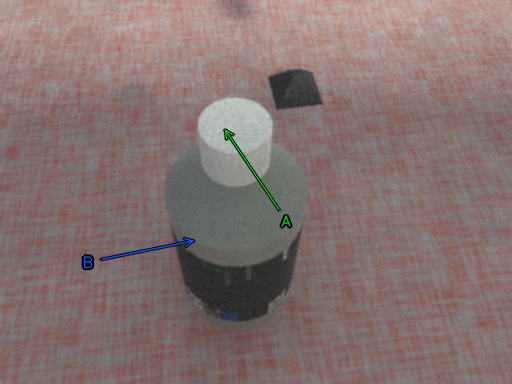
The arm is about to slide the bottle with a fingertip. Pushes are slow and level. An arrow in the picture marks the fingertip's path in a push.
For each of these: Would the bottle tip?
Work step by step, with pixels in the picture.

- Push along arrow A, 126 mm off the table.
Center of mass: (237, 232)
Path: (279, 209) to (225, 130)
The push is 126 mm up, and the edge of the base is 32 mm past the center of mass.
Tipping takes table friction over about 0.3, and most tables have more.
Answer: Yes
